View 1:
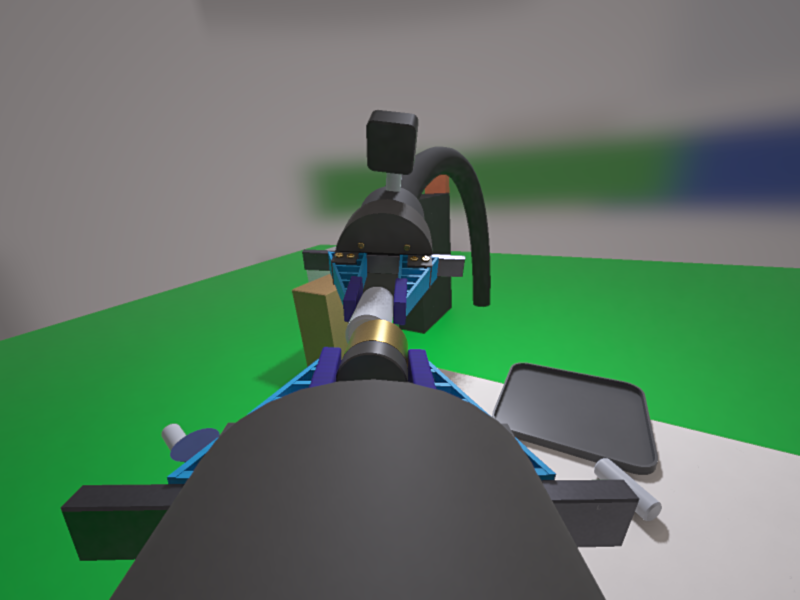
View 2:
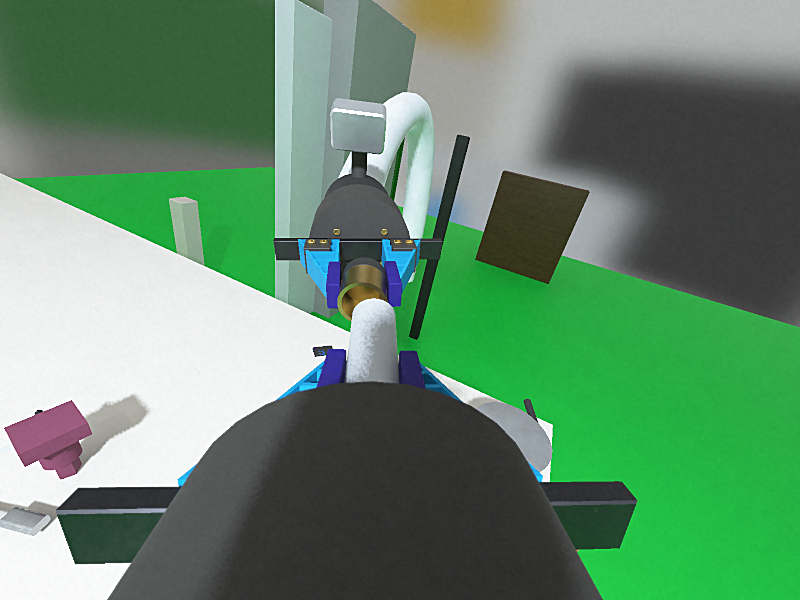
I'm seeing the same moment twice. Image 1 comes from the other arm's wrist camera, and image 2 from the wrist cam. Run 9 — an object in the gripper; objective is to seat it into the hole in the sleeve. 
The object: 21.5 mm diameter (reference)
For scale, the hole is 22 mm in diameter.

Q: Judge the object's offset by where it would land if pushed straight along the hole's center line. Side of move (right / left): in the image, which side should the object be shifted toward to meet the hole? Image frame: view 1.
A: Right
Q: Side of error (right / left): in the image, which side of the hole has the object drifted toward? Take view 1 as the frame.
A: Left
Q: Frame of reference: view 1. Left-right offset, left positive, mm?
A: 6 mm
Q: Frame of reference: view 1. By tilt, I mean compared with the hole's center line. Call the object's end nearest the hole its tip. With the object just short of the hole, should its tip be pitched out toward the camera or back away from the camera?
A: Back away from the camera
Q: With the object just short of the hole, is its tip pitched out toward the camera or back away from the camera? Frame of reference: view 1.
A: Out toward the camera
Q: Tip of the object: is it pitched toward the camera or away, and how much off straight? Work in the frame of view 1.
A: Toward, 2°
